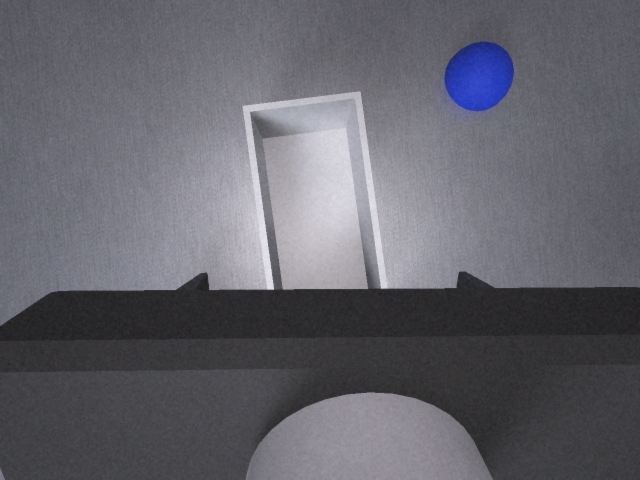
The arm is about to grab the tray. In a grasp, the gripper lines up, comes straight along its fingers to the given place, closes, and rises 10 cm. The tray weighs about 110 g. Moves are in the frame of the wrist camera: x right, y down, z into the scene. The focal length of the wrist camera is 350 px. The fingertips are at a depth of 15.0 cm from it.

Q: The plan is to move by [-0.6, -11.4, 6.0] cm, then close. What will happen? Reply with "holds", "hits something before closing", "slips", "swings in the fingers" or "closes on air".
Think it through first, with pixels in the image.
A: Open fingertips: [231, 78] and [408, 80]
Their height above the table: 6.3 cm
Way in: clear.
Between the pads: nothing. They close 1.0 cm to the side of it.
Answer: closes on air

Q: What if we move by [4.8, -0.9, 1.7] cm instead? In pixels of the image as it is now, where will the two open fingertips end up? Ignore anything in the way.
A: [321, 258] and [542, 257]

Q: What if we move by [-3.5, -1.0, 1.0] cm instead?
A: [139, 256] and [374, 255]
